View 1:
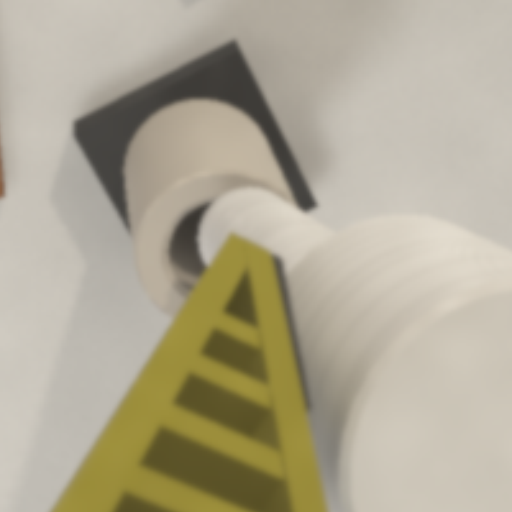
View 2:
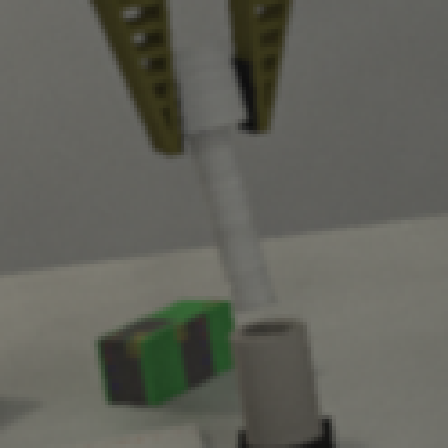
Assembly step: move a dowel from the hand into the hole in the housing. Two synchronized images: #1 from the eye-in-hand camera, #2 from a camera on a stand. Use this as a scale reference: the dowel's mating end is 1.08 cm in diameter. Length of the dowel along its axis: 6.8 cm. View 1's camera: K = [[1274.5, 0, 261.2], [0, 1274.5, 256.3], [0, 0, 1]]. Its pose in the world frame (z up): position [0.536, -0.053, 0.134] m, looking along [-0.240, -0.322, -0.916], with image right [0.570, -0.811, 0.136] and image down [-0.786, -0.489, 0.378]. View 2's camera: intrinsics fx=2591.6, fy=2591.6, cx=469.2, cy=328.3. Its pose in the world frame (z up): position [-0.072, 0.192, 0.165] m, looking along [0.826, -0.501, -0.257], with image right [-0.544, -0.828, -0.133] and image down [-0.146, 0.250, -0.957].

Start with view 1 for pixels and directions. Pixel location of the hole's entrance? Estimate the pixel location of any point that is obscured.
(222, 253)
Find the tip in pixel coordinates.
(248, 237)
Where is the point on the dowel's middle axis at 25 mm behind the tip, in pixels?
(311, 289)
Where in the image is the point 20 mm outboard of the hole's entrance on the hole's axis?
(244, 330)
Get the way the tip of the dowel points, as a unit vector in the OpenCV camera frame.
[-0.24, -0.20, 0.95]
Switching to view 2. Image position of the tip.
(255, 308)
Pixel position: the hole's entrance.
(267, 328)
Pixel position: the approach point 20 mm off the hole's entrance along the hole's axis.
(255, 252)
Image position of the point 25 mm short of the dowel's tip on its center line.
(229, 213)
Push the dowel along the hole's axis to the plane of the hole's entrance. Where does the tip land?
(258, 326)
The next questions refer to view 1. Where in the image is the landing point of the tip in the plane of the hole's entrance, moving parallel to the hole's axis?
(242, 221)
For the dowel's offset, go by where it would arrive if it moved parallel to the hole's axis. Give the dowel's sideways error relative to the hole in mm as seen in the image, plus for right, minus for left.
+3 mm
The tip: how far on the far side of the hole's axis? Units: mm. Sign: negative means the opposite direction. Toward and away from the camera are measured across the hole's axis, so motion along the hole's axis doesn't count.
-3
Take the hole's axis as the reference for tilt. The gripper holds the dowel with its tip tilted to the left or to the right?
The tip is tilted to the left.
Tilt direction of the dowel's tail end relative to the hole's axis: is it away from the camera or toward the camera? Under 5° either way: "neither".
Toward
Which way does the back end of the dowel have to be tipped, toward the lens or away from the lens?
Away from the lens
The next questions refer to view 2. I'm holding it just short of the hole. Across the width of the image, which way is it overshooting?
To the left.
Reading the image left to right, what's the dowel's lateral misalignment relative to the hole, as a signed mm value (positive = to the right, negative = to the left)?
-2 mm
